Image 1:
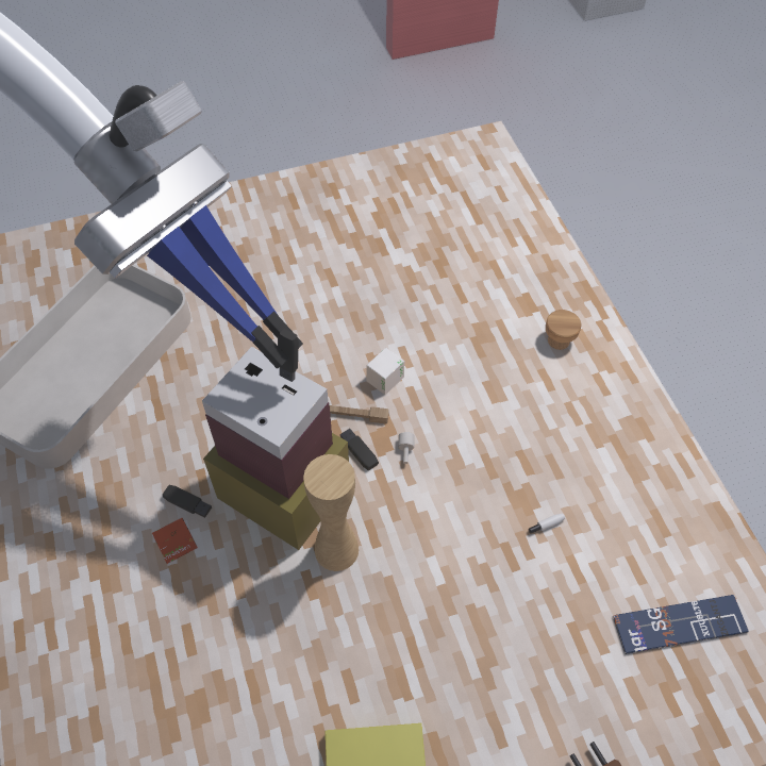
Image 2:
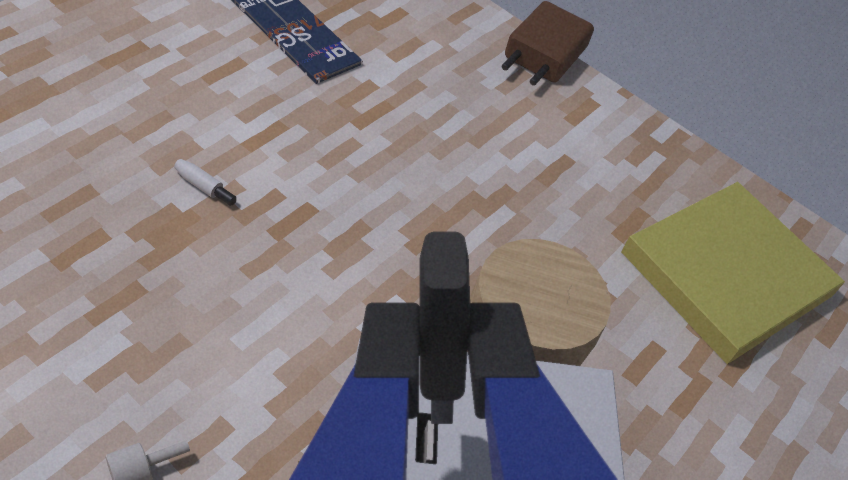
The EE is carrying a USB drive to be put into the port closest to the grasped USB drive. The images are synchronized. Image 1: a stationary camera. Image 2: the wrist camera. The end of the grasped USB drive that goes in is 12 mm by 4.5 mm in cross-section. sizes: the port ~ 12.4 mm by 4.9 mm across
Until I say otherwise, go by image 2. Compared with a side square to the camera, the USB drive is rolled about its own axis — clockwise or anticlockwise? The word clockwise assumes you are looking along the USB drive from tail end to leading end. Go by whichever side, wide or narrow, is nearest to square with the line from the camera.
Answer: anticlockwise
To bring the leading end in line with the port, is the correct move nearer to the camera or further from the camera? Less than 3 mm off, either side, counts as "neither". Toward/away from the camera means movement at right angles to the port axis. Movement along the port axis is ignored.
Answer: neither
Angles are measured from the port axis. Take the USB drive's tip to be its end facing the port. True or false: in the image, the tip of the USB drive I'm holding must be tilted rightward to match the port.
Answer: False
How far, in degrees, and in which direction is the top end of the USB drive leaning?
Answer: 9.6° to the left
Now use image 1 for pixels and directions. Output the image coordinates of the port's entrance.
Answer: [289, 389]
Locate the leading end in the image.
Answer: [287, 377]
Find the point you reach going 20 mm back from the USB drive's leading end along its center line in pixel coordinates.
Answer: [287, 359]
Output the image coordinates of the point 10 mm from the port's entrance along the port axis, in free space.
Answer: [288, 382]
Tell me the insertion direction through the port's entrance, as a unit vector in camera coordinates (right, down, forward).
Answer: [0.00, 0.55, 0.83]
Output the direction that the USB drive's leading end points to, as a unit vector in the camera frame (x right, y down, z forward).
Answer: [-0.10, 0.66, 0.74]
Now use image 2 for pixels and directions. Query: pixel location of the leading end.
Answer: [441, 398]
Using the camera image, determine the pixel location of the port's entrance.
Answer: [427, 437]
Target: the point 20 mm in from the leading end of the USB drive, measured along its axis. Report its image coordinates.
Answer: [442, 346]
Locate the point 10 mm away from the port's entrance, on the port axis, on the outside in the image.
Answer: [435, 416]
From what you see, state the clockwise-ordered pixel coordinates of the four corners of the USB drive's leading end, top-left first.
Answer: [430, 374], [451, 374], [452, 424], [430, 424]
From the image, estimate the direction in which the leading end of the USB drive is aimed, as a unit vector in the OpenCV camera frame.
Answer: [0.00, 0.64, 0.77]
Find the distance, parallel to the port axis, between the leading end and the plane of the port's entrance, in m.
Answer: 0.0177 m
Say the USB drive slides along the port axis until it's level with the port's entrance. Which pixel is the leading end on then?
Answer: [426, 438]
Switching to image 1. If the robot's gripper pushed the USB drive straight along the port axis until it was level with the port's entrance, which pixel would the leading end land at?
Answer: [289, 389]
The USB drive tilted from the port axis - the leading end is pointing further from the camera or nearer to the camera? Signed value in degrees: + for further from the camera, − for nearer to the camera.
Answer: -7.1
